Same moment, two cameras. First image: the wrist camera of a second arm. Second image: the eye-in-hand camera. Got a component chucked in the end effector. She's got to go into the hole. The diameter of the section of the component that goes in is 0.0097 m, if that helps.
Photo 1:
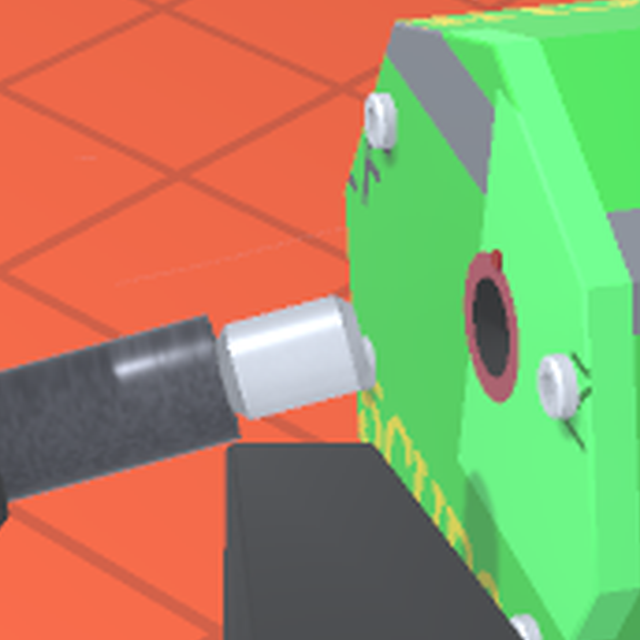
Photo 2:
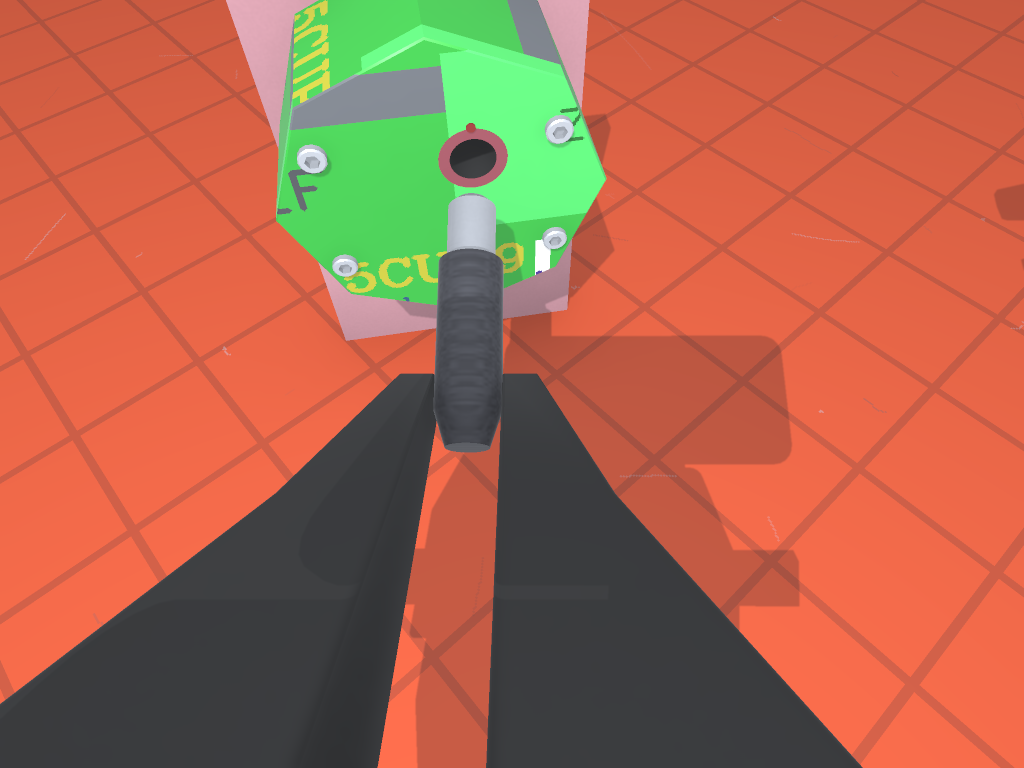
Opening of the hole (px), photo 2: (473, 159)
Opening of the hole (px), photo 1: (491, 327)
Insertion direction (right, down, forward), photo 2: [-0.16, -0.81, 0.56]
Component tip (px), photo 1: (362, 338)
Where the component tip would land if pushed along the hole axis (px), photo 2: (464, 162)
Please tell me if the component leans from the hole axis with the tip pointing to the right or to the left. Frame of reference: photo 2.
Right
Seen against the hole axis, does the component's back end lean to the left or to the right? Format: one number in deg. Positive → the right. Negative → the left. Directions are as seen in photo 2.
-11
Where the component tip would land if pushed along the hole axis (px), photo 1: (483, 322)
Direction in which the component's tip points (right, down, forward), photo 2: [0.00, -0.95, 0.30]
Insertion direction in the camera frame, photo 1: [0.97, -0.13, 0.23]
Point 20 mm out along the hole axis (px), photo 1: (295, 352)
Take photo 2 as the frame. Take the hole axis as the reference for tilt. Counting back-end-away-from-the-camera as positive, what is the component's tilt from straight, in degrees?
16 degrees
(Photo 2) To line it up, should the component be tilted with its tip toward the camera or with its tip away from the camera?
Tilt it 16° with its tip away from the camera.
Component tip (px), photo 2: (472, 202)
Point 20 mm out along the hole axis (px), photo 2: (486, 223)
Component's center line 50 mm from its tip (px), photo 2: (467, 442)
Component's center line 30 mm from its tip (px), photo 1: (66, 419)
